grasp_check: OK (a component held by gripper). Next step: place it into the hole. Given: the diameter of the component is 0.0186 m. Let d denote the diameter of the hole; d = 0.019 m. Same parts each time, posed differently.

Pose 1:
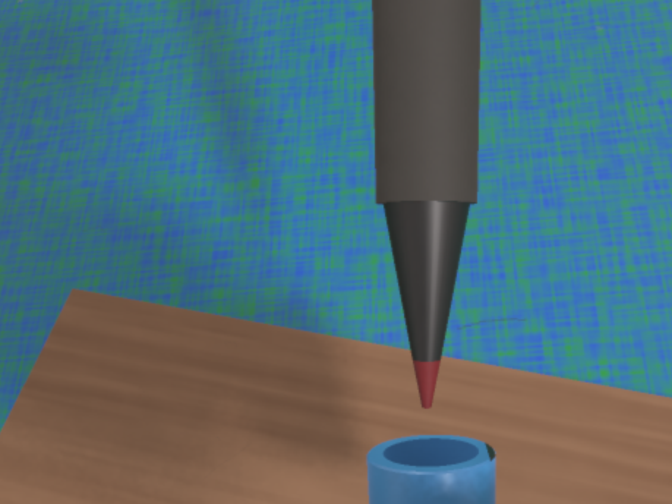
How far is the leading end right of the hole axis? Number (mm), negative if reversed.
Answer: -0.6
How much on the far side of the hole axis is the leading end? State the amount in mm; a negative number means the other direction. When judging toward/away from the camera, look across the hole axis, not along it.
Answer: +1.7
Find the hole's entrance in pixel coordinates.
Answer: [431, 451]
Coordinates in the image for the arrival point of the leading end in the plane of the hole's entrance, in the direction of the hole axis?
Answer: [427, 449]

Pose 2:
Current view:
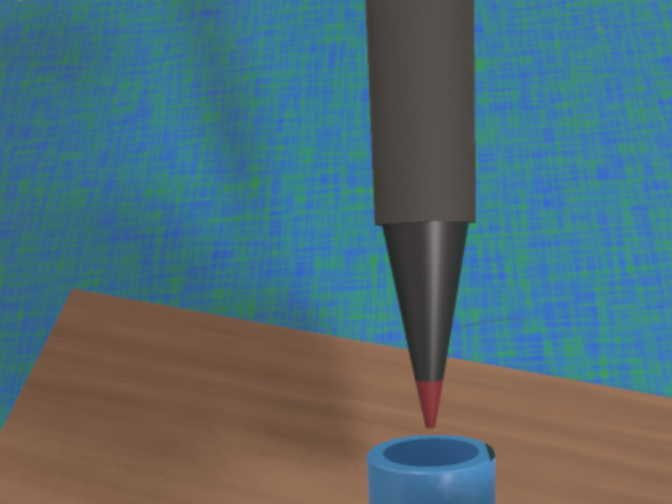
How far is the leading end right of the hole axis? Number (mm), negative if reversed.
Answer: 0.0
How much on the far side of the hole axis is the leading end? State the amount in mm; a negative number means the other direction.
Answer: 0.0
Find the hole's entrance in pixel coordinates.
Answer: [431, 451]
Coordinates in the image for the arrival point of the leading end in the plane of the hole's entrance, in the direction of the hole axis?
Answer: [431, 451]

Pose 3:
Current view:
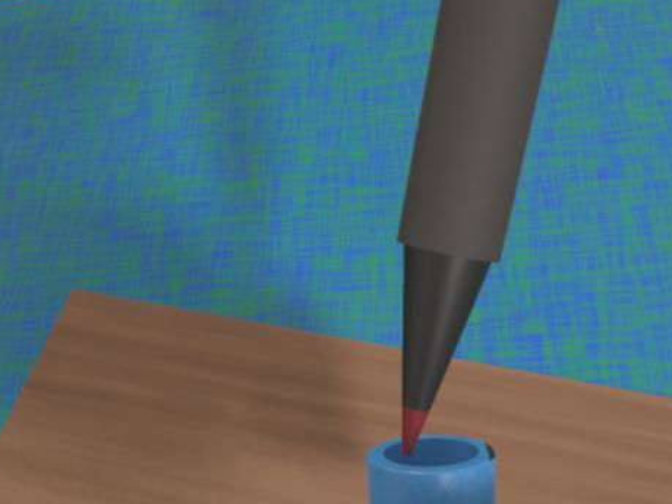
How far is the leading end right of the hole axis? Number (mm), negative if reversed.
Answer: -4.8
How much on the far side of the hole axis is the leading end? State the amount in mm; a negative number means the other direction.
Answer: -3.6
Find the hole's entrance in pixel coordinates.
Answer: [431, 451]
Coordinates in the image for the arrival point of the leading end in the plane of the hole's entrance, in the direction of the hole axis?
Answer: [406, 457]

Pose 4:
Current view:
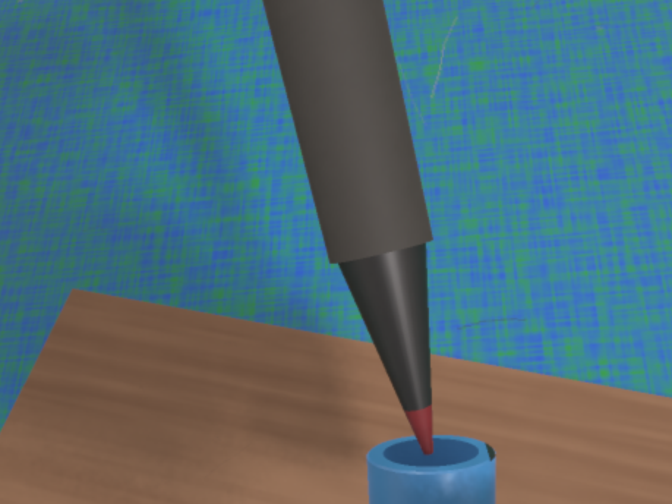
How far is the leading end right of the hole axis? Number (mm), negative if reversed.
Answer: -0.5
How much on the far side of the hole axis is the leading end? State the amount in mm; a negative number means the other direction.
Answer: -4.2
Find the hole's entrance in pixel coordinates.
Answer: [431, 451]
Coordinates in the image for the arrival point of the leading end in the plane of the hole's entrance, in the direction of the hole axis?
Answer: [428, 457]
